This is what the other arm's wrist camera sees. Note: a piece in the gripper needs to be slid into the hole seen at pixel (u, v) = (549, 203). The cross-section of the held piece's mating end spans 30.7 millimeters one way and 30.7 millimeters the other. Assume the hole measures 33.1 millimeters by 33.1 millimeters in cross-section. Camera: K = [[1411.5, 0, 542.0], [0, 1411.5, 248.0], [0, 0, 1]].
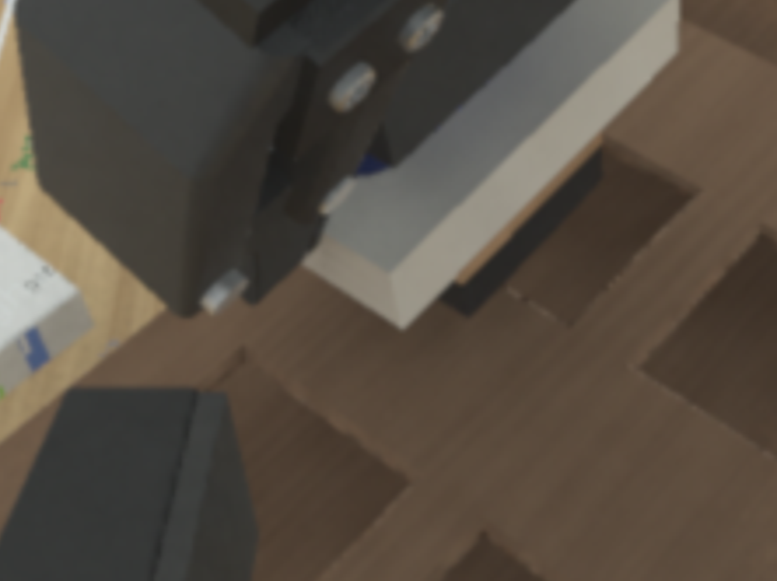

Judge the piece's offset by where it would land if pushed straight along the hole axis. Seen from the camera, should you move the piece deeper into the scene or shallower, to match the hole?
Deeper
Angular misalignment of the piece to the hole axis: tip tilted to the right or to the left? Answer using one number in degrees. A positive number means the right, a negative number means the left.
3.8
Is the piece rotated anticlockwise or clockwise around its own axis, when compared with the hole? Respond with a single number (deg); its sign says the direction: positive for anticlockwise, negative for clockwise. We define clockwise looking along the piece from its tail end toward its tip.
0.4
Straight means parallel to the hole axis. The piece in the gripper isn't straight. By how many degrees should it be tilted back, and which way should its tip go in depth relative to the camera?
1.8°, tip toward the camera
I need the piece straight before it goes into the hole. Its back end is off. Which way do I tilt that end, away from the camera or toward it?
Away from the camera.
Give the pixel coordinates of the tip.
(461, 231)
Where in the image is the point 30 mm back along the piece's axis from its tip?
(436, 90)
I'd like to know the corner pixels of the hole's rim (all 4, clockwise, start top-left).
(400, 215), (533, 99), (696, 191), (567, 321)
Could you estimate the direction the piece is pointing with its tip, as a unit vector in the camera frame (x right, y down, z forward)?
[0.06, 0.62, 0.79]
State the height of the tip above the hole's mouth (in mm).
5.3 mm
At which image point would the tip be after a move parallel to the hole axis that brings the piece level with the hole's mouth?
(462, 253)
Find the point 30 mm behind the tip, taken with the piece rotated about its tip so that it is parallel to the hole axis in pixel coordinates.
(451, 84)
